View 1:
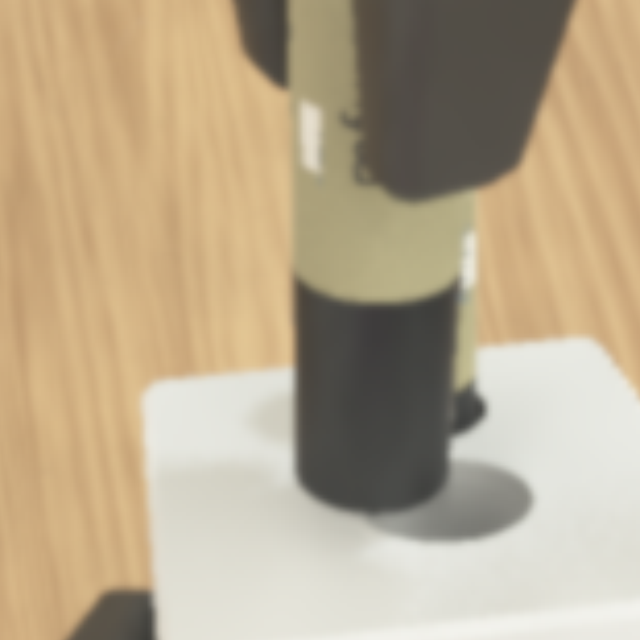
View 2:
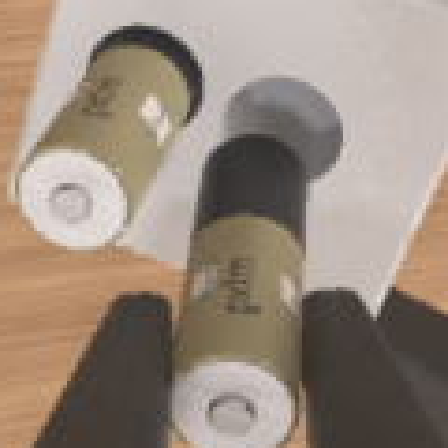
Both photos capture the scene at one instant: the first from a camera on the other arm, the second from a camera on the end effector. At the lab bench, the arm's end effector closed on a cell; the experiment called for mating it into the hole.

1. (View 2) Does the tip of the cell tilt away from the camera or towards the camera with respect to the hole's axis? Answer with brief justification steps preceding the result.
If it were straight, the cell would be seen about 31° from end-on
It's seen about 29° from end-on
Its back end leans 31 - 29 = 2° towards the camera, so its tip points away from the camera
=> away
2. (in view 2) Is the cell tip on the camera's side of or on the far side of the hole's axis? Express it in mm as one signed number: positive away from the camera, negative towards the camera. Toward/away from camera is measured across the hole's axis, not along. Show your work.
View 2: tip at [254, 180], hole at [281, 133]
View 1: tip at [371, 471], hole at [444, 498]
Let g be the gap along the axis, d the offset away from view 2's camera, and s the offset to the right in view 2
s ≈ -1.1 mm
In view 2 it looks 7.1 mm out along the axis: 0.48 g + 0.88 d + 0.01 s = 7.1
In view 1 it looks 2.6 mm out along the axis: 0.88 g - 0.08 d - 0.47 s = 2.6
Solving: g = 3.0 mm, d = 6.5 mm
=> 6.5
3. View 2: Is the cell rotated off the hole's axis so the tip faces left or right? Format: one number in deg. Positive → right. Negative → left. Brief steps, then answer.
Tip at [254, 180]
50 mm back along its center line: [231, 410]
If it were straight, that would be at [163, 403]
The difference has a component of 65.7 px right
At about 9.53 px/mm, that's 65.7 / 9.53 = 6.9 mm
Its back end leans asin(6.9 / 50) = 8° that way, so its tip points left
=> -8
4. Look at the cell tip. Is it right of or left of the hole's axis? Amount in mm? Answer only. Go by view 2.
left, 1.1 mm
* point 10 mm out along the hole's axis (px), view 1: [442, 400]
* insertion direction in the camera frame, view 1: [0.06, 0.86, 0.51]
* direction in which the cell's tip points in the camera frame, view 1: [0.00, 0.79, 0.62]
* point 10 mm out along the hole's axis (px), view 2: [268, 168]
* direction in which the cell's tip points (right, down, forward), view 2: [0.12, -0.53, 0.84]
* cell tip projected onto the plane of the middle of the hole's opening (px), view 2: [258, 169]
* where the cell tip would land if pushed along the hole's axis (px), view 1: [372, 500]
